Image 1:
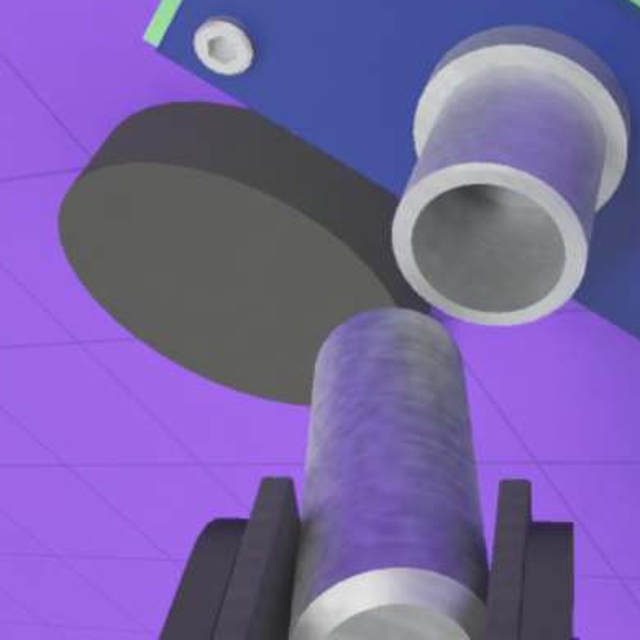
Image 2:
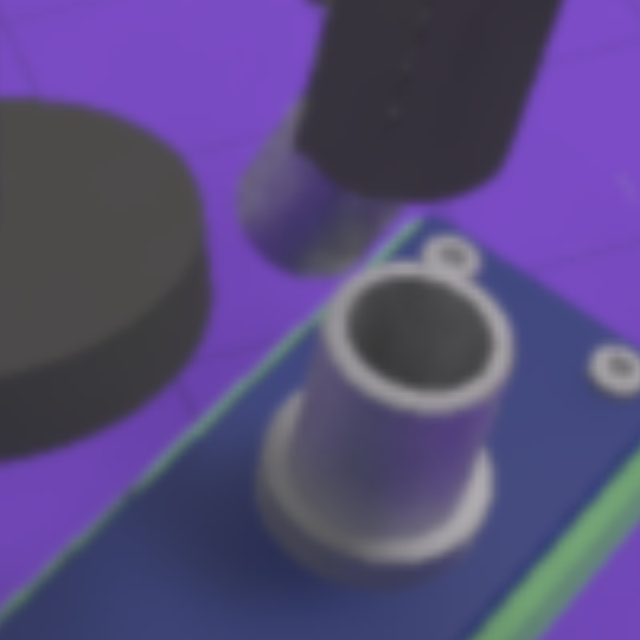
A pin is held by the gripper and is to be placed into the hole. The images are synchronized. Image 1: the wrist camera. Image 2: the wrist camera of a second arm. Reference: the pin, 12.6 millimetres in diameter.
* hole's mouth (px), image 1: (488, 250)
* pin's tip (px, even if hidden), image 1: (390, 365)
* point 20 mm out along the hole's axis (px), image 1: (440, 410)
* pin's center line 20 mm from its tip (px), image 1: (392, 497)
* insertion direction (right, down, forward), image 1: [0.08, -0.55, 0.83]
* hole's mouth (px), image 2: (420, 333)
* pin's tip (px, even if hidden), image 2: (299, 219)
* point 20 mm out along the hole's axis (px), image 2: (472, 171)
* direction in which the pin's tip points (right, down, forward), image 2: [-0.38, 0.49, 0.79]
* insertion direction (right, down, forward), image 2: [-0.21, 0.72, 0.67]
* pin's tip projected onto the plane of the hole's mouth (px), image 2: (294, 237)
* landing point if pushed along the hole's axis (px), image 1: (396, 349)
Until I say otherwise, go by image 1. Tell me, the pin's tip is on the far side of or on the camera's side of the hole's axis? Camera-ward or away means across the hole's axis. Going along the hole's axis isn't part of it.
far side
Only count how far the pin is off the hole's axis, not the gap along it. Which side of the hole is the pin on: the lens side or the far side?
the far side
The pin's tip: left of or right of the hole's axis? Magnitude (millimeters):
4.7 mm left
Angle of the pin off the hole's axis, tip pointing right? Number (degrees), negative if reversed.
-10.1
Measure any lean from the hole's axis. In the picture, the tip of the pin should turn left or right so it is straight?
right
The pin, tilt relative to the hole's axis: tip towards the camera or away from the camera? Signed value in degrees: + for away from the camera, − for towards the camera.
14.7
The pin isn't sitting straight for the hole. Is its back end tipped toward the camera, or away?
Toward
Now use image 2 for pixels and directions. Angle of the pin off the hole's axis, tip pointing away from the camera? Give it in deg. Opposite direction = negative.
12.4
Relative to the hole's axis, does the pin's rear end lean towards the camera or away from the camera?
towards
